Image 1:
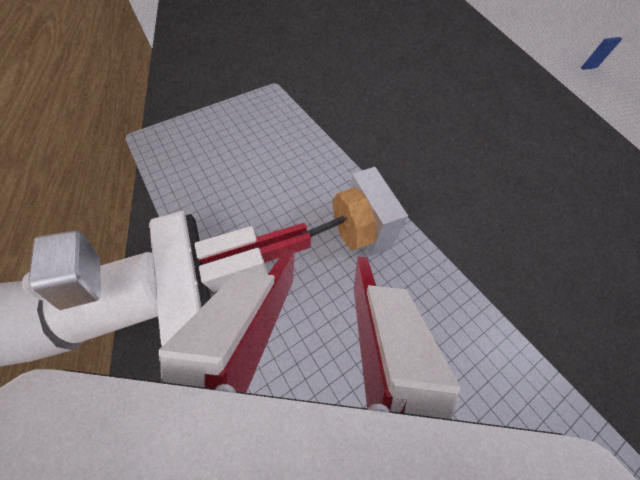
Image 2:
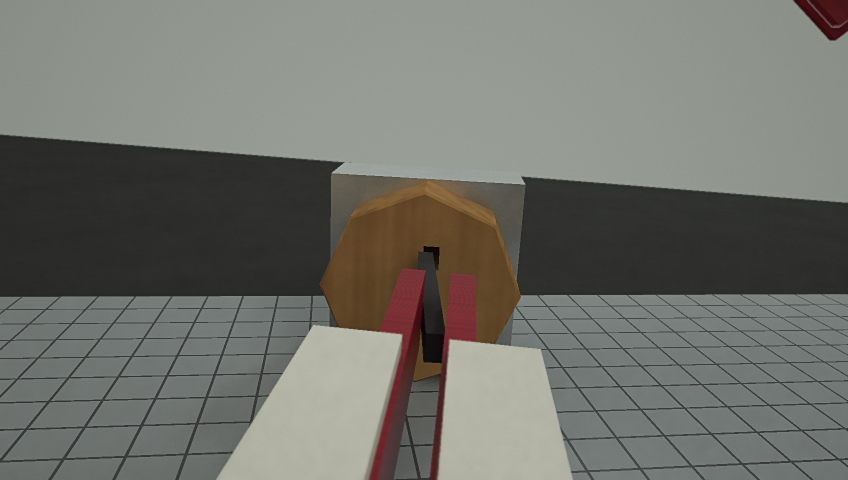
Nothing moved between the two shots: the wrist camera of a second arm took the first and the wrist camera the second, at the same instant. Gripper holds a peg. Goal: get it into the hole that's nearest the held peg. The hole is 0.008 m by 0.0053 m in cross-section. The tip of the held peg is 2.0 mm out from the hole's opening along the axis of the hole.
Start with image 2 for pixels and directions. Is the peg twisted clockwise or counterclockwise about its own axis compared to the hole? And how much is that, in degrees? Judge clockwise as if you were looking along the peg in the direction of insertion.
Clockwise, 2°
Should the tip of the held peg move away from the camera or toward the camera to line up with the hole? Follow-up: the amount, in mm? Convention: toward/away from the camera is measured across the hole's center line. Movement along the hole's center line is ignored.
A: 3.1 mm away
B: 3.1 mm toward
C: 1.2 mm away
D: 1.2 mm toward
D
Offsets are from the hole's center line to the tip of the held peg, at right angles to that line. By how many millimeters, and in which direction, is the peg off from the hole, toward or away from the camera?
1.2 mm away from the camera
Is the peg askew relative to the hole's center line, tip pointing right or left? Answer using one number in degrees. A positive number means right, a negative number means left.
-5
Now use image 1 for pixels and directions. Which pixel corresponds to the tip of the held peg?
(343, 219)
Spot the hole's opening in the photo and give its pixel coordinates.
(346, 219)
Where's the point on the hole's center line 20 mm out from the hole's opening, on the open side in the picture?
(328, 225)
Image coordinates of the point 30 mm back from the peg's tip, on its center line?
(318, 230)
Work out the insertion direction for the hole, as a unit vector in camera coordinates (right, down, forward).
[0.93, -0.32, 0.19]
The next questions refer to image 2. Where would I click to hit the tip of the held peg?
(424, 262)
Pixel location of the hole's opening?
(430, 258)
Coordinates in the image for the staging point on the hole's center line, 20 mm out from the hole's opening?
(428, 277)
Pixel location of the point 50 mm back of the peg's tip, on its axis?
(432, 325)
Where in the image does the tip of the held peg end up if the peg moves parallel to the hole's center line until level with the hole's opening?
(425, 261)
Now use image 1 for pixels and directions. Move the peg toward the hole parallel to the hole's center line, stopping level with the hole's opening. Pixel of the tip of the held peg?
(345, 218)
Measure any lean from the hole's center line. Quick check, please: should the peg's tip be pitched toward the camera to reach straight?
Yes
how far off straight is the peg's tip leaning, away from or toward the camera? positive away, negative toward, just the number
+2°
